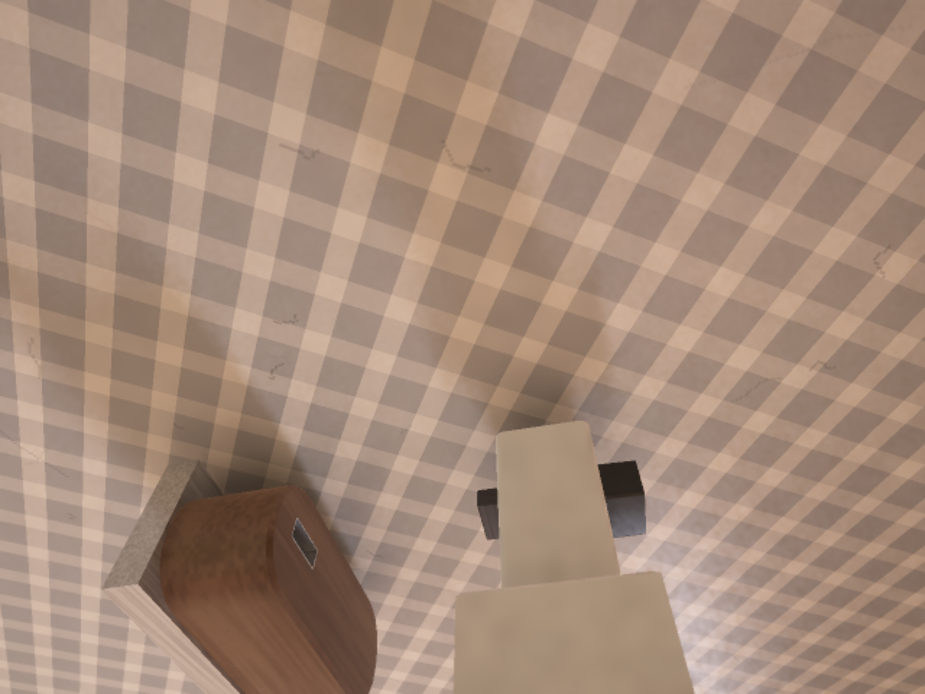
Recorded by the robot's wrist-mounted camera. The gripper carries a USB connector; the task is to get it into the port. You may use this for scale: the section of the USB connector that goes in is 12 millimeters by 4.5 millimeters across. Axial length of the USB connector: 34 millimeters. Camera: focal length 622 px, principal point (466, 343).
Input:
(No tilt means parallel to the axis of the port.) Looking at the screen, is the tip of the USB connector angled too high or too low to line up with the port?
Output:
Too high
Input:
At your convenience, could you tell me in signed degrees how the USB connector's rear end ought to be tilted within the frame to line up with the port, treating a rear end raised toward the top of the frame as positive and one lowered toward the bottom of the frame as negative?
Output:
+2°
